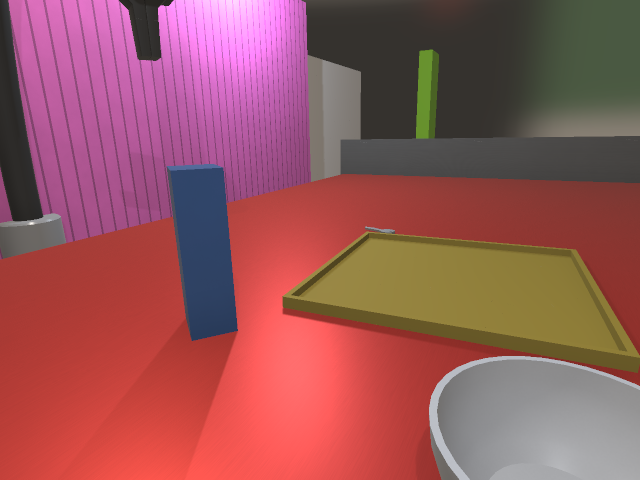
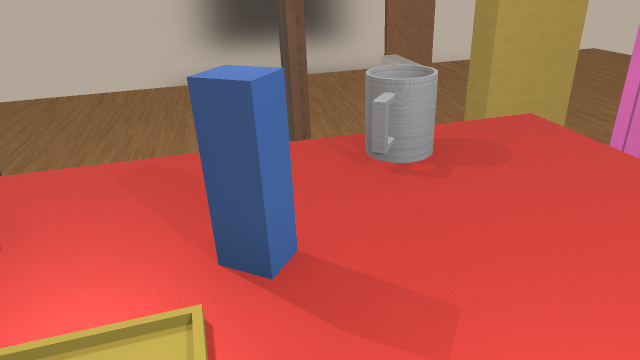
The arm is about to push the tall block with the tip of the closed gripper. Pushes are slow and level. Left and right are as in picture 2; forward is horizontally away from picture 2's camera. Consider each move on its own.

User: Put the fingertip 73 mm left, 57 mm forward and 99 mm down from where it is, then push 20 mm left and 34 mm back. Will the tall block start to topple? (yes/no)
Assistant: yes

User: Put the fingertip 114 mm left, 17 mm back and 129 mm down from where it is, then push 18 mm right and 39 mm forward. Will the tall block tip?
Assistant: Yes.

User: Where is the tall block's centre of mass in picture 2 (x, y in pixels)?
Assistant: (248, 173)

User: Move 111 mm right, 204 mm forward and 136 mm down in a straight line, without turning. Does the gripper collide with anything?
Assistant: No
